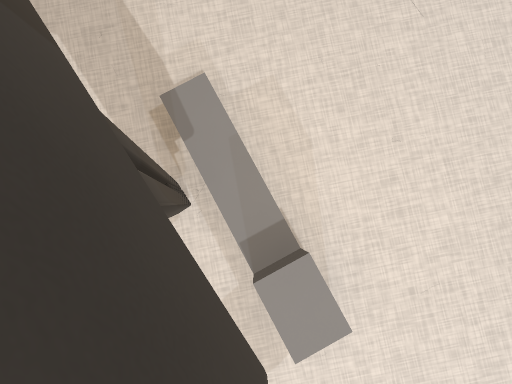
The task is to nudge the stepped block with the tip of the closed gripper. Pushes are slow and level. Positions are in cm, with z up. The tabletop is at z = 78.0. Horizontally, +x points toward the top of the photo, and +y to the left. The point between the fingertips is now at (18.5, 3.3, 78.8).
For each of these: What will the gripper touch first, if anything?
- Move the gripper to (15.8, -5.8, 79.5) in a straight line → The stepped block
